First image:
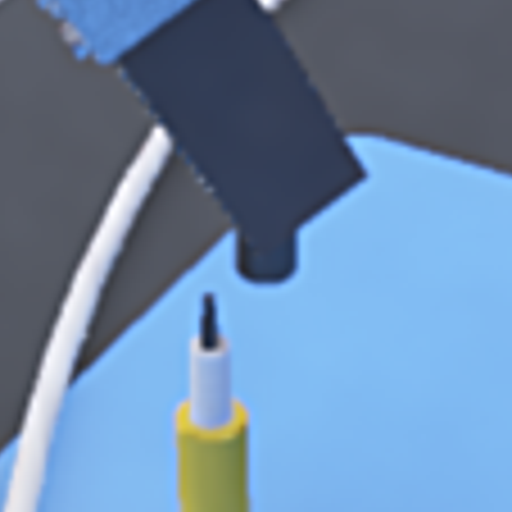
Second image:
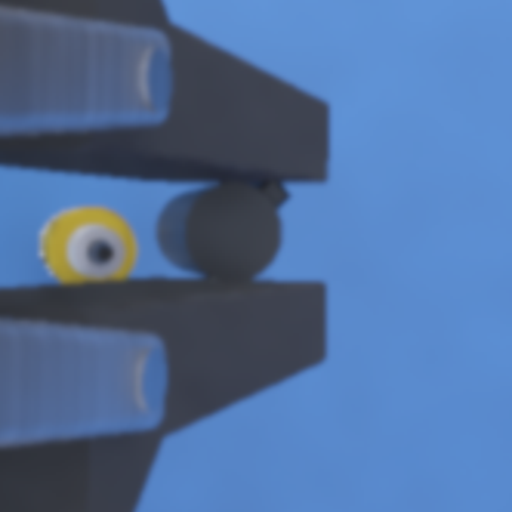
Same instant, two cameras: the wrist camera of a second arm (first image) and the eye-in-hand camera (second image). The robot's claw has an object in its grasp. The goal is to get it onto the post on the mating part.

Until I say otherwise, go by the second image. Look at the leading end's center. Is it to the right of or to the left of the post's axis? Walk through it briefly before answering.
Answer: Leading end at [196, 231], post at [105, 253]
Gap along the axis ≈ 0.2 mm
Pushed straight on, it lands at [196, 231]
Its miss has a component of 91.4 px to the right
Scale that way ≈ 7.89 px/mm
Offset = 91.4 / 7.89 = 11.6 mm
So: right

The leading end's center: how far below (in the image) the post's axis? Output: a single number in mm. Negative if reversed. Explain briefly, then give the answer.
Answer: Leading end at [196, 231], post at [105, 253]
Gap along the axis ≈ 0.2 mm
Pushed straight on, it lands at [196, 231]
Its miss has a component of 21.9 px toward the top of the picture
Scale that way ≈ 7.92 px/mm
Offset = 21.9 / 7.92 = 2.8 mm
So: -2.8
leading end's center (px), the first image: [266, 268]
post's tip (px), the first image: [208, 296]
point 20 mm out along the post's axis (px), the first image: [205, 191]
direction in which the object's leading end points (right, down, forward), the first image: [-0.02, 0.81, 0.59]
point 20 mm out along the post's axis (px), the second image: [118, 257]
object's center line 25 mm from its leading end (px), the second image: [228, 232]
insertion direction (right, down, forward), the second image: [-0.16, 0.00, 0.99]
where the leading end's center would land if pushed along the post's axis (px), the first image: [266, 269]

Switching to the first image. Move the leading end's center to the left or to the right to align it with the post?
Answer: left

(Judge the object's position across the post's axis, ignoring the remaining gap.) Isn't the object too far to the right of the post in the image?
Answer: Yes

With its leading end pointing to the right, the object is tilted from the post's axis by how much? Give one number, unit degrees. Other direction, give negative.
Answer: 0
